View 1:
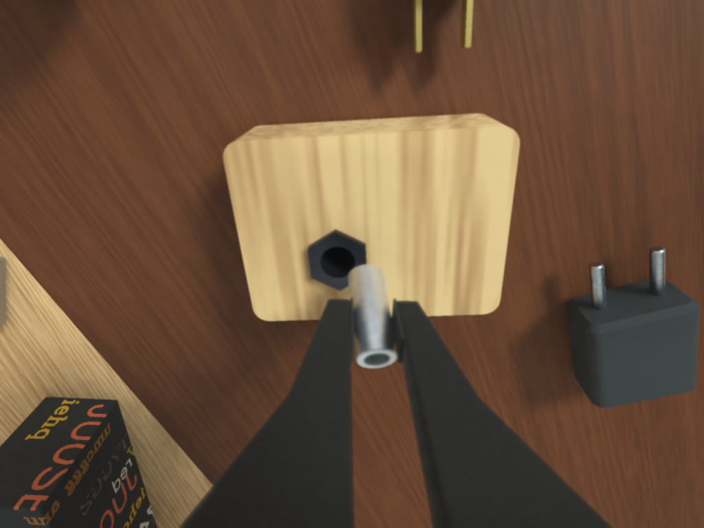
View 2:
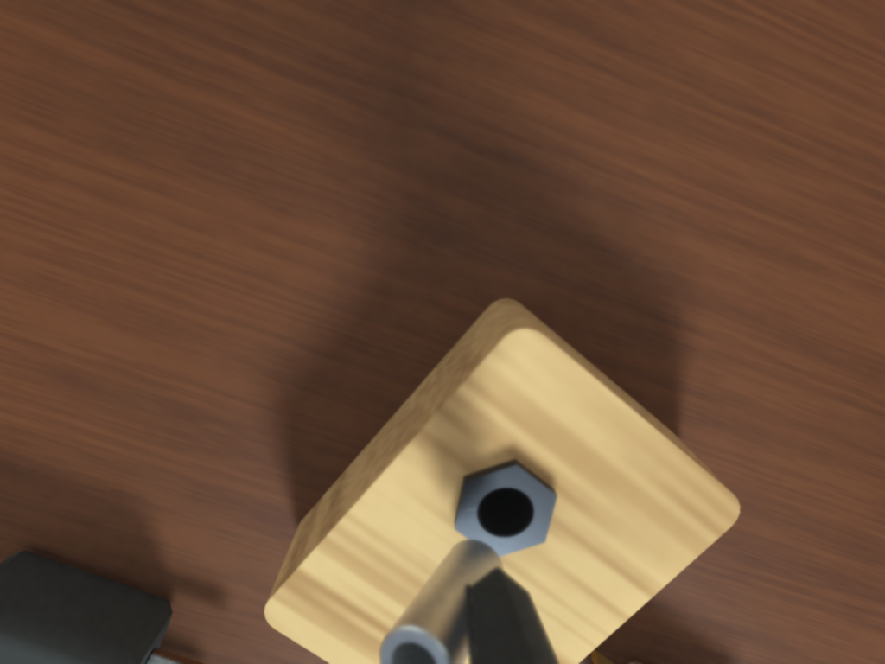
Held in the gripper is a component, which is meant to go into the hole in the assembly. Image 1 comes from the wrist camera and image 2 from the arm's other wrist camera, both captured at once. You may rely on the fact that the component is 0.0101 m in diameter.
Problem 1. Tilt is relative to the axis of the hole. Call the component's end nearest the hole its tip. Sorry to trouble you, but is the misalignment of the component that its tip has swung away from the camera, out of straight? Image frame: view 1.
No
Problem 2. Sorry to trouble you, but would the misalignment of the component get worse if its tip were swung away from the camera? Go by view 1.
No
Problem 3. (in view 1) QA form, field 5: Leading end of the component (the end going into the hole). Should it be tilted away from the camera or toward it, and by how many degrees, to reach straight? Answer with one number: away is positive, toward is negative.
23°
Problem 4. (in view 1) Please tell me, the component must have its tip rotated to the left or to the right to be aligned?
To the right.
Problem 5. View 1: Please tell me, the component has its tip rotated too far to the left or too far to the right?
Too far to the left.
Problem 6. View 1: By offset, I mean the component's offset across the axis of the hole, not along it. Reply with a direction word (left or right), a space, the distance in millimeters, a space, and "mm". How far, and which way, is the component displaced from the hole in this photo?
right 8 mm
